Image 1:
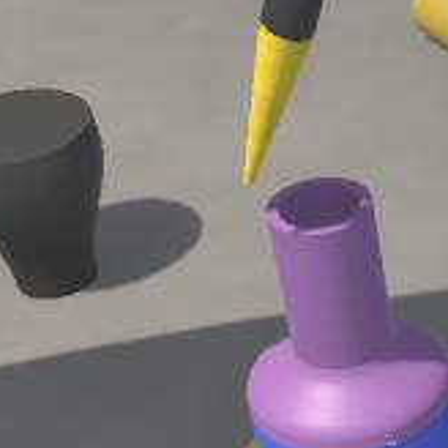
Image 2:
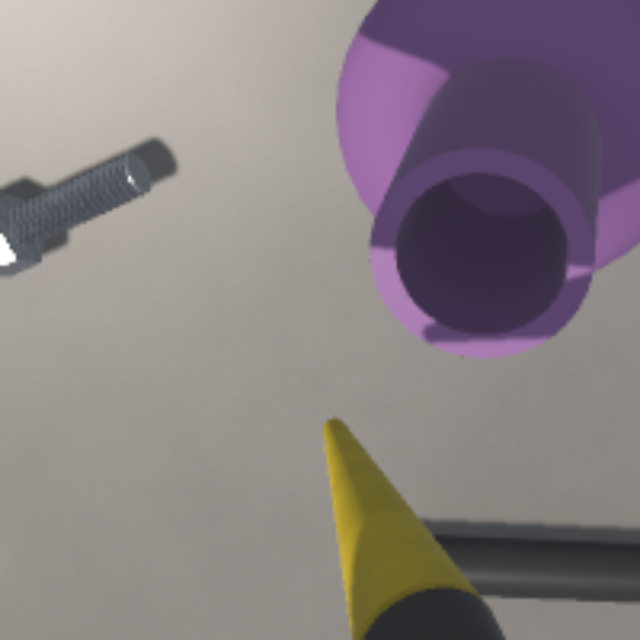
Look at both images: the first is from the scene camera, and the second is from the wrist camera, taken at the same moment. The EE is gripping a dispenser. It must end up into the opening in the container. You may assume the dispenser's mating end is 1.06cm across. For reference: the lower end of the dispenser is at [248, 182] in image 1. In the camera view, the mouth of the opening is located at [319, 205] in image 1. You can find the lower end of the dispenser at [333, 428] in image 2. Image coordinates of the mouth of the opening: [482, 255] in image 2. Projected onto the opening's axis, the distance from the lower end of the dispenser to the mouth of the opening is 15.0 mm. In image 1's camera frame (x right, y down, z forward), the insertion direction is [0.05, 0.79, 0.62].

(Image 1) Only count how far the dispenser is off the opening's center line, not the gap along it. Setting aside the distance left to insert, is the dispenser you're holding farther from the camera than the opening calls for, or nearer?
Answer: Nearer

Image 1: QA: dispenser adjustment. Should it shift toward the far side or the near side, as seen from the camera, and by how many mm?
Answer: Far side, 11 mm

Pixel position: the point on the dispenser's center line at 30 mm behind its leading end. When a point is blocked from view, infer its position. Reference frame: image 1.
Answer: [281, 51]

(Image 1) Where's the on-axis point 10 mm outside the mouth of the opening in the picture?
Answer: [311, 165]

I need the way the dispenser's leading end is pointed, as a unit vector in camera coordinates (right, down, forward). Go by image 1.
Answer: [-0.32, 0.79, 0.53]

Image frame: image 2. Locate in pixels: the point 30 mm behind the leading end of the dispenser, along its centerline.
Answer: [409, 608]

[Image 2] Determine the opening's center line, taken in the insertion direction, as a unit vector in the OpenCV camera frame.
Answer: [0.00, -0.27, 0.96]

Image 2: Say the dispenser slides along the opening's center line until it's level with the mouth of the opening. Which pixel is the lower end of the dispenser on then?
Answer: [361, 358]

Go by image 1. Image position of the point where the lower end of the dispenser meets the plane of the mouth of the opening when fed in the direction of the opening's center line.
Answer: [261, 243]
